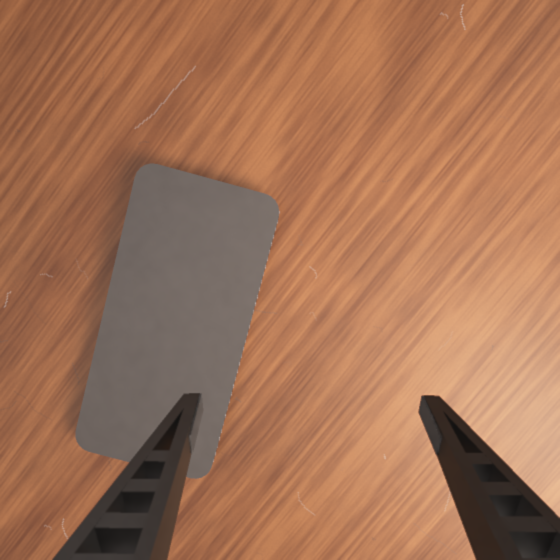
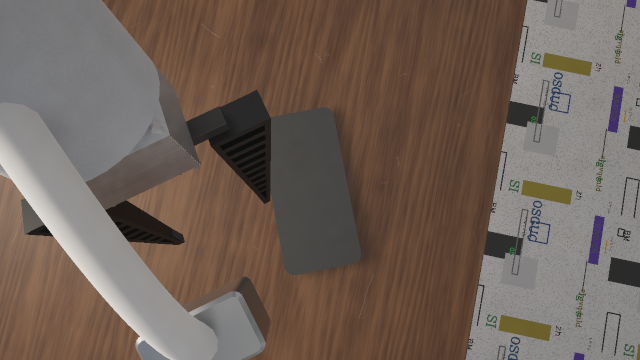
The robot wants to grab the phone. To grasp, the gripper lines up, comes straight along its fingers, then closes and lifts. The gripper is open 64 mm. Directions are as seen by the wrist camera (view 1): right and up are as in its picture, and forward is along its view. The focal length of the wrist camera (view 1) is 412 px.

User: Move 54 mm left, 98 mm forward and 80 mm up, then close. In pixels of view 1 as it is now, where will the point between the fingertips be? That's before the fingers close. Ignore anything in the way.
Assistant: (196, 197)

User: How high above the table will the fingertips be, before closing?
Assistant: 5 mm

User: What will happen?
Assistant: A finger hits the phone on the way in.

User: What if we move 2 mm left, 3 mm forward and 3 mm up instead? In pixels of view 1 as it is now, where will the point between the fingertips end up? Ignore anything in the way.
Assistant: (303, 389)

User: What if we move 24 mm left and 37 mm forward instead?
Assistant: (242, 373)
